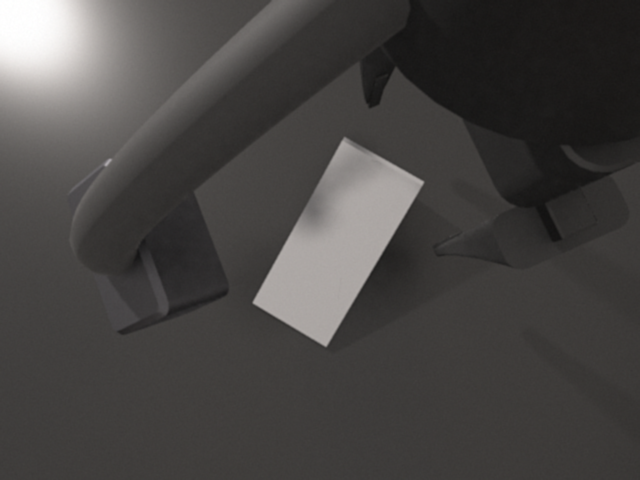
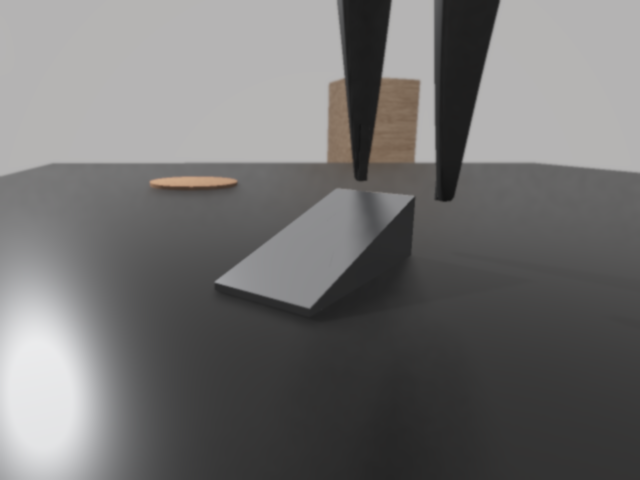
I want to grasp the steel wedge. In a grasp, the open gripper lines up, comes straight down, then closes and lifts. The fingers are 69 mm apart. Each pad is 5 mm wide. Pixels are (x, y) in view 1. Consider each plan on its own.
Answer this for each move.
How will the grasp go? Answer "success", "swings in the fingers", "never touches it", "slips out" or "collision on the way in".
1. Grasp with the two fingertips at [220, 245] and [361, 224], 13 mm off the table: collision on the way in
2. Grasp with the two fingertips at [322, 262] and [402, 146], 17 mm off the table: slips out
